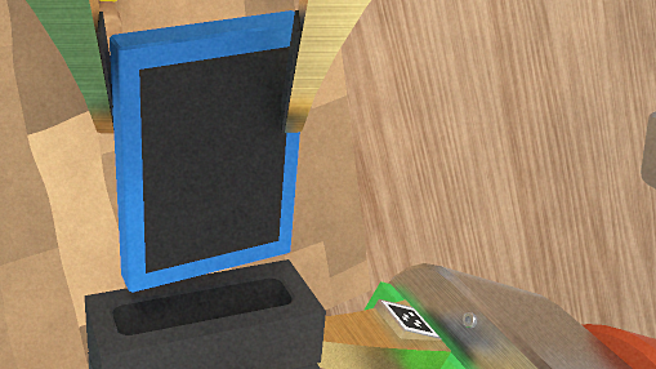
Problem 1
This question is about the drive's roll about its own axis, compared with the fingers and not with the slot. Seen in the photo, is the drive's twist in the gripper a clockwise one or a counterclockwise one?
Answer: It's a counterclockwise twist.

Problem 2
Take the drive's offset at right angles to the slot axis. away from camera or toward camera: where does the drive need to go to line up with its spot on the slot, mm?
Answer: away from camera, 3 mm

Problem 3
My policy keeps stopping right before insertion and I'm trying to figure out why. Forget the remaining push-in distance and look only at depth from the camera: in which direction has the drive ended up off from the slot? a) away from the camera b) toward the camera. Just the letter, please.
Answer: b

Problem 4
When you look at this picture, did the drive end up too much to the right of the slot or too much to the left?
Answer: right

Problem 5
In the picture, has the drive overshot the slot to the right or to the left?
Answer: It has overshot to the right.

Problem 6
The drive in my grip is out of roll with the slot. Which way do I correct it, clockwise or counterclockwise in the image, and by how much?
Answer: Clockwise, by 4°.

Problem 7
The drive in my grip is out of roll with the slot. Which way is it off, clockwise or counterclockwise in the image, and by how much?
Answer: Counterclockwise, by 4°.

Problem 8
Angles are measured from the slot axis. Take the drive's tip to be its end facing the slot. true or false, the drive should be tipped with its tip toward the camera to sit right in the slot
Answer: true

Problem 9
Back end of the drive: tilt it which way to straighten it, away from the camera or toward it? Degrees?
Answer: Away from the camera, 4°

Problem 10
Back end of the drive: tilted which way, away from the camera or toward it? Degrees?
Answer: Toward the camera, 4°
